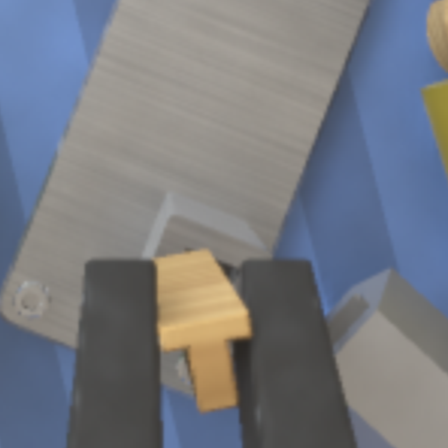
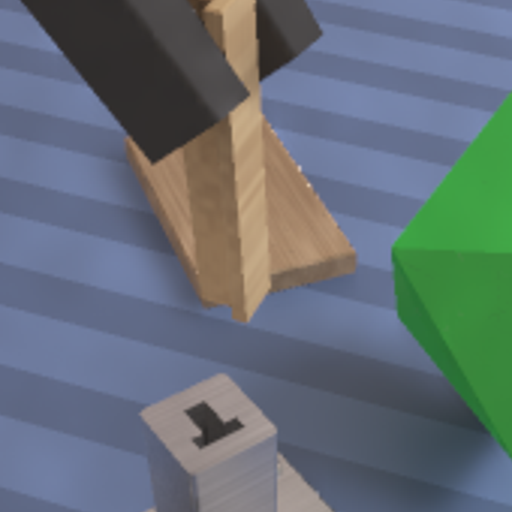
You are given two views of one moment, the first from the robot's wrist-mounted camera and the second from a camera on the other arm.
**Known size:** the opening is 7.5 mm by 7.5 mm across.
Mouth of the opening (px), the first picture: [202, 285]
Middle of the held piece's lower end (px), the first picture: [181, 286]
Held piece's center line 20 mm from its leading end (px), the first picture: [194, 320]
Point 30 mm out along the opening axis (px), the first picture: [213, 326]
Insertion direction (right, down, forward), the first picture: [0.04, 0.04, 1.00]
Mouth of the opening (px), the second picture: [208, 421]
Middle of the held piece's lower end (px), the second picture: [232, 299]
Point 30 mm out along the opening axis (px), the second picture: [194, 249]
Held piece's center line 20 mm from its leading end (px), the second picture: [220, 161]
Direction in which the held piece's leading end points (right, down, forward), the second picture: [0.00, 0.60, 0.80]
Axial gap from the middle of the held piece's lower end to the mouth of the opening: 21.5 mm
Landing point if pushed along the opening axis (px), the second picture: [238, 416]
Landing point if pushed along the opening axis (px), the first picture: [178, 262]
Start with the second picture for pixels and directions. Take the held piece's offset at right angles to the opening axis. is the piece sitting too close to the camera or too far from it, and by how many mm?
too far from the camera, 0.6 mm
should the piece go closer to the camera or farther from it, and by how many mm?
closer to the camera, 0.6 mm
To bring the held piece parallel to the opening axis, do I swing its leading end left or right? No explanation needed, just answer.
Left
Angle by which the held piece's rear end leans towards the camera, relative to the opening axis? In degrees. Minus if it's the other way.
1
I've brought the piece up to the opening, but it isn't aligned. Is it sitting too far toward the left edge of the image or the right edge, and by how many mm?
The right edge, 4.3 mm
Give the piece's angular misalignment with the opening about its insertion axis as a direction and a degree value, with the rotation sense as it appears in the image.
anticlockwise 32 deg
